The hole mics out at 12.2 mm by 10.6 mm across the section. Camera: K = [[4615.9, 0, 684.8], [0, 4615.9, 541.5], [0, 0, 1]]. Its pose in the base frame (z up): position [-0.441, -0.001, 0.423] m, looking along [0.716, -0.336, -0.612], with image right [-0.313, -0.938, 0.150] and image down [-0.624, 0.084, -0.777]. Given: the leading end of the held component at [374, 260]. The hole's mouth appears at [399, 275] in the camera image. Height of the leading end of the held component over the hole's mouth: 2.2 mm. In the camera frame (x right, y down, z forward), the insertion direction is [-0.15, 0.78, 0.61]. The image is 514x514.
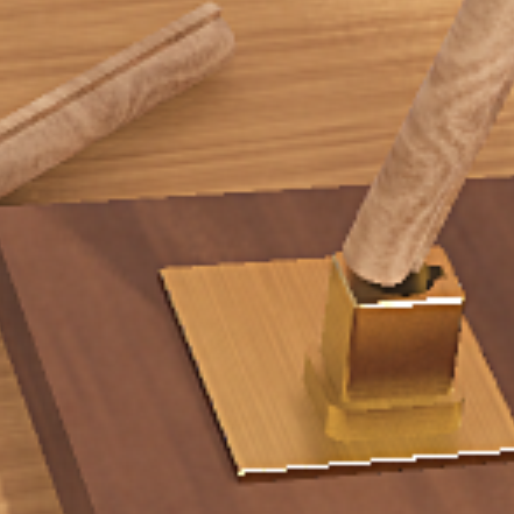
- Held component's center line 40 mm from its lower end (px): [478, 51]
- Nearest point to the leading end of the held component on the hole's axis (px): [400, 262]
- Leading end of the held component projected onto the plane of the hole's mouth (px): [373, 272]
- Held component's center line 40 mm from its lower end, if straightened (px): [405, 26]
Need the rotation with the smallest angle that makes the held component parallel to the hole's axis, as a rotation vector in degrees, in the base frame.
[-14, 7, 0]
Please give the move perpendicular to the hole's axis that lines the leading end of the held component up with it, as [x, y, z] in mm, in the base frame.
[-1.0, -3.6, 0.0]
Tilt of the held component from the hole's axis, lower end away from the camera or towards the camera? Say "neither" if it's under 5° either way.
neither
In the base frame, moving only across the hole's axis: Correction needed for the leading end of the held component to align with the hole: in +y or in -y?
-y
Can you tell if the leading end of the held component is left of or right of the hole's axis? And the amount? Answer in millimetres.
Left, 4 mm
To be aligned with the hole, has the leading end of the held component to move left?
No
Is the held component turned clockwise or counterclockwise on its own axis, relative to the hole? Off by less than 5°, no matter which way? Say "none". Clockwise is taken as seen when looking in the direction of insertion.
none
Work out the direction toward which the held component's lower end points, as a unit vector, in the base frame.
[0.13, 0.23, -0.96]
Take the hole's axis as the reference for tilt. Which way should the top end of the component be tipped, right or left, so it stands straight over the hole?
It should be tipped left.
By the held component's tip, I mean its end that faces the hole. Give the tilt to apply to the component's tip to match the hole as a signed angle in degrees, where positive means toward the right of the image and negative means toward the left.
+15°
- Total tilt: 15°
